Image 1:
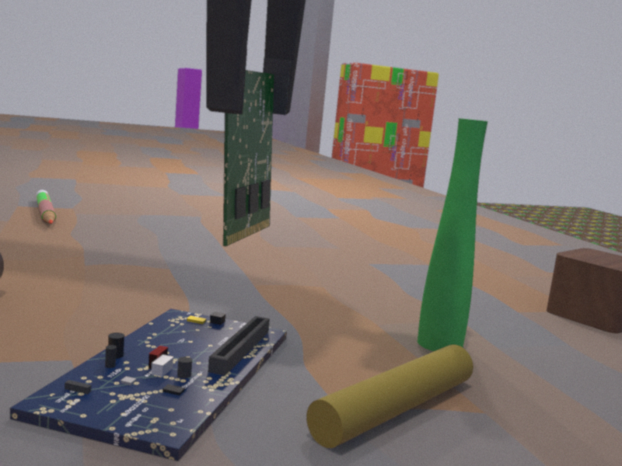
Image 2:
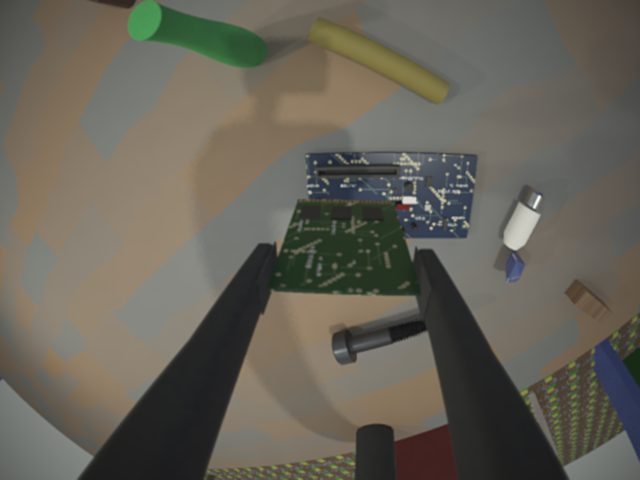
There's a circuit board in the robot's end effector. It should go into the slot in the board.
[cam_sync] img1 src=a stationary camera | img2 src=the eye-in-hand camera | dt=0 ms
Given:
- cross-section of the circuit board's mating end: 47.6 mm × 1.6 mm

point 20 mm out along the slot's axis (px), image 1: [245, 291]
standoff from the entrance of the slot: 42.7 mm
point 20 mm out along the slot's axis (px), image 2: [358, 181]
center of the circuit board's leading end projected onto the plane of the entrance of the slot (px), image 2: [346, 177]
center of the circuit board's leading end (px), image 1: [248, 235]
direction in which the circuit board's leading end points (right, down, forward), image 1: [-0.04, 0.98, 0.20]
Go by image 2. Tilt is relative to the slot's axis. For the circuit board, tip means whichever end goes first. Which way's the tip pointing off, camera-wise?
Toward the camera.
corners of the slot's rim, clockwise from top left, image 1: [215, 354], [257, 317], [264, 318], [223, 356]
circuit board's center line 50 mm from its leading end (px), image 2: [344, 257]
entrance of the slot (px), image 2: [357, 172]
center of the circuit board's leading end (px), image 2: [345, 201]
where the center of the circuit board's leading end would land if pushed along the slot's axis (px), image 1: [240, 328]
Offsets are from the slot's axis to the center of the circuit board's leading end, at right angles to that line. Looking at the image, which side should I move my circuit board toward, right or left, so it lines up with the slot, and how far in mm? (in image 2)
Right, 7.3 mm
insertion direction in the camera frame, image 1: [-0.10, 0.97, 0.21]
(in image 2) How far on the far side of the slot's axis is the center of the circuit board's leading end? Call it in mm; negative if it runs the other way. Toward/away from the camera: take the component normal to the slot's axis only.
3.3
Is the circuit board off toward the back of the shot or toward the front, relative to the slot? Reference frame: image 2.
Toward the back
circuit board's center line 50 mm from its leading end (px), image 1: [250, 118]
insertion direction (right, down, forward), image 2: [0.09, -0.46, 0.88]
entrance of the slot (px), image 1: [242, 335]
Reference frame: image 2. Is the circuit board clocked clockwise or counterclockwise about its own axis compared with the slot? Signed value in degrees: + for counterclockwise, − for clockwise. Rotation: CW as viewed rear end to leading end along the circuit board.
-3
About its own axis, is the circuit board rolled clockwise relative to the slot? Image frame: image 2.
yes
